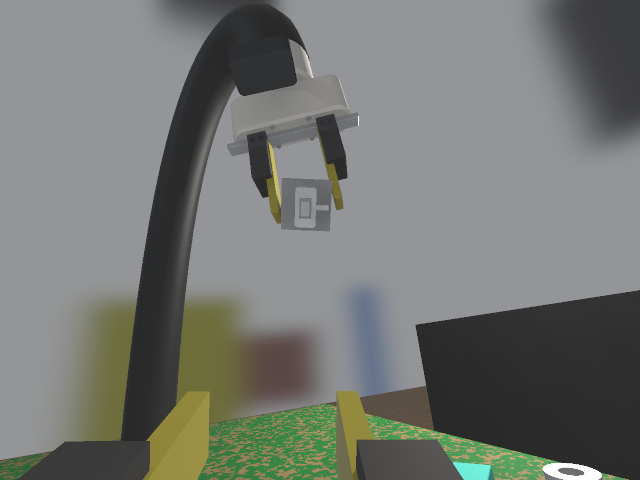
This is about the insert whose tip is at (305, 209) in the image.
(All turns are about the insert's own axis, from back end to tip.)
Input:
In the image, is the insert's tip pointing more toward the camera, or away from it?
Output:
toward

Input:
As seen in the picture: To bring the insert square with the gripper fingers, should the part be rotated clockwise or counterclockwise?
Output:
counterclockwise

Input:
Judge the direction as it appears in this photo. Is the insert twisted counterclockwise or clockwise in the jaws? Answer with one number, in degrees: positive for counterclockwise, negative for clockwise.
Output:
-15
